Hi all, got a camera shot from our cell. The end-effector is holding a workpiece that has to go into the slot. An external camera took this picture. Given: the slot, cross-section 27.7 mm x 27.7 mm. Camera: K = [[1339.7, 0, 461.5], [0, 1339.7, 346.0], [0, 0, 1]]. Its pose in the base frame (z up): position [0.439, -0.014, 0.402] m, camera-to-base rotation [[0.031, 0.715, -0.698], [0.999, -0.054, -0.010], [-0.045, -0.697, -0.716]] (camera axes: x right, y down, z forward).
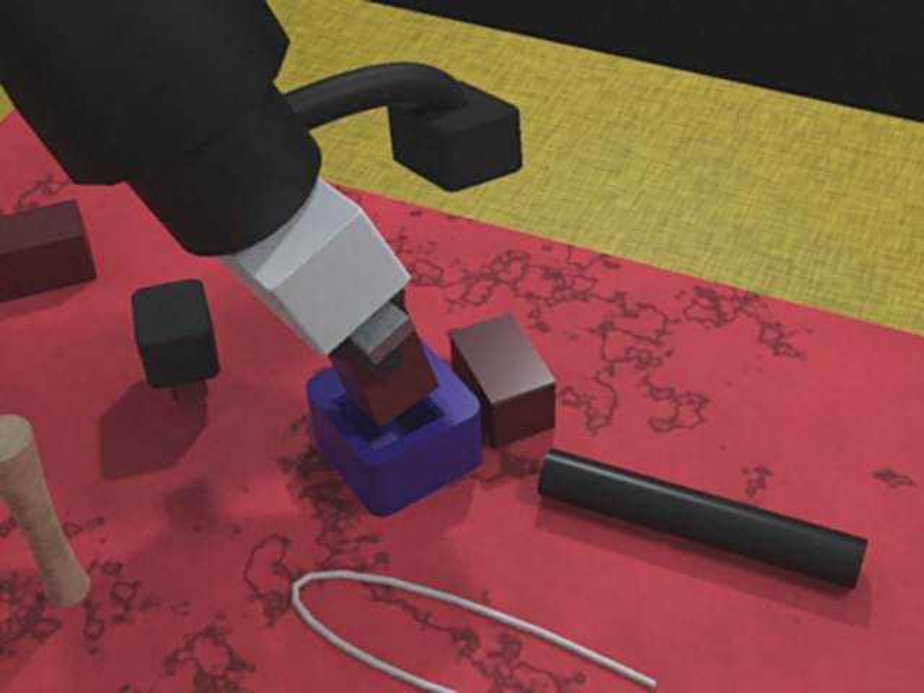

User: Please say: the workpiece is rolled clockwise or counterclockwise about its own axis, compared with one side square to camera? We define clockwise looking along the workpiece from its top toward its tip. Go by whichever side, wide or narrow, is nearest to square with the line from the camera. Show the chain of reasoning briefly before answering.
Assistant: Across its tip, its midline runs from (366, 411) to (421, 374)
Square to the camera, that would run from (363, 406) to (424, 378)
So it's rolled about 14° counterclockwise
Answer: counterclockwise

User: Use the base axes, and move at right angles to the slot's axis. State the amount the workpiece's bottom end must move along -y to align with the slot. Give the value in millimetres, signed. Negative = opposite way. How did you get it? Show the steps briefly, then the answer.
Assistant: Move right ≈ -2.9 mm, along [-0.10, 1.00, 0.00]
Move farther from the camera ≈ -1.3 mm, along [-1.00, -0.10, 0.00]
y: -2.9 × 1.0 + -1.3 × -0.1 = -2.8 mm
Answer: 2.8

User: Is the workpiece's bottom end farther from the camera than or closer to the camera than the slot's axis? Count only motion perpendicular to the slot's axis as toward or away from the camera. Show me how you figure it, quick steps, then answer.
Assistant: Tip at (393, 392), slot at (387, 408)
Gap along the axis ≈ 6.4 mm
Pushed straight in, it lands at (395, 404)
Its miss has a component of 2.6 px farther from the camera
Scale that way ≈ 2.0 px/mm
Offset = 2.6 / 2.0 = 1.3 mm
Answer: farther

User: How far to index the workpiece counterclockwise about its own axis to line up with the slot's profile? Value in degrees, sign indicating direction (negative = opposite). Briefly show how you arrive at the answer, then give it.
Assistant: Across its tip, its midline runs from (366, 411) to (421, 374)
Matched to the slot, that would run from (366, 411) to (421, 374)
So it's rolled about 0°
Answer: 0

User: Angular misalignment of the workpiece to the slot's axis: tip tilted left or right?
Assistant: right

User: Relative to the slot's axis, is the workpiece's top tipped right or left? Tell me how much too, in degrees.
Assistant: left, 14°

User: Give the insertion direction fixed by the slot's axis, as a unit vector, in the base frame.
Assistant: [0.00, 0.00, -1.00]

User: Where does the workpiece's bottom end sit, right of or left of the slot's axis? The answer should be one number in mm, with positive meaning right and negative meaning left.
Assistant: 2.9

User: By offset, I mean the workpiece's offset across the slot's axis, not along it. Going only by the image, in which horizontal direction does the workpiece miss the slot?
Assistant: Rightward

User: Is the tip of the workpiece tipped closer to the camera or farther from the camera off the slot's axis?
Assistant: closer

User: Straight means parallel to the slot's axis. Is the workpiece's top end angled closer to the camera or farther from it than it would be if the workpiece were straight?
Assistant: It's angled farther from the camera.

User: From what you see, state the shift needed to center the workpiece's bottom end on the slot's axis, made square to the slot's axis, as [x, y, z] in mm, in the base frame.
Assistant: [1.6, -2.8, 0.0]

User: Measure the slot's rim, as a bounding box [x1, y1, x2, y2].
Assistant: [336, 370, 439, 448]

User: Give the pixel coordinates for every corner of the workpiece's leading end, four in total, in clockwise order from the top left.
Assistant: (351, 396), (405, 361), (437, 388), (381, 426)

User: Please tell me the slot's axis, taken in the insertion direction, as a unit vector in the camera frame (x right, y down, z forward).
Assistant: [0.04, 0.70, 0.72]

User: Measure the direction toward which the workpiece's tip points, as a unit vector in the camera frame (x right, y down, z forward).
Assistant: [0.30, 0.75, 0.59]

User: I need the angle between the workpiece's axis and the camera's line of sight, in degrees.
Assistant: 53°

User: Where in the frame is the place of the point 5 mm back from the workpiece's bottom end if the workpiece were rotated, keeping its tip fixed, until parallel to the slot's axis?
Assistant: (392, 383)

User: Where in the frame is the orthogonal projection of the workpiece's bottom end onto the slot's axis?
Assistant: (386, 396)
